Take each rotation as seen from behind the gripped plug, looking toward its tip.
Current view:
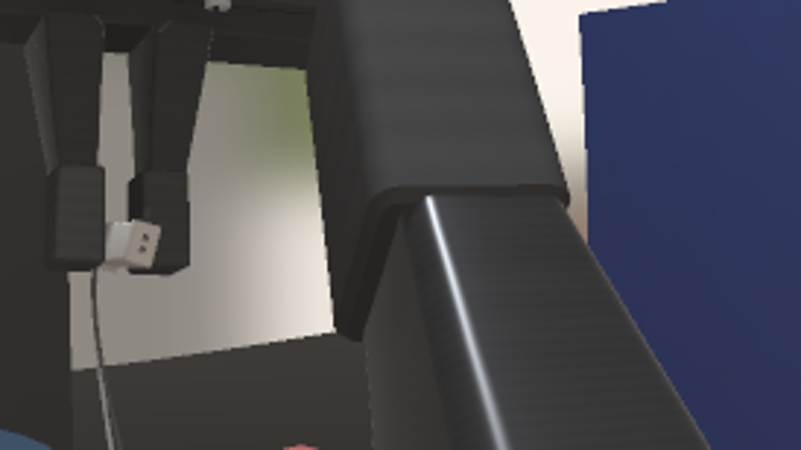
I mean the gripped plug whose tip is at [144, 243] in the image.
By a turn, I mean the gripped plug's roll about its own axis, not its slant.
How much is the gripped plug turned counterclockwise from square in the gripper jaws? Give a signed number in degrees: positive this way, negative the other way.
13.2
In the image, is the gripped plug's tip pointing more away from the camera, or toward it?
Toward
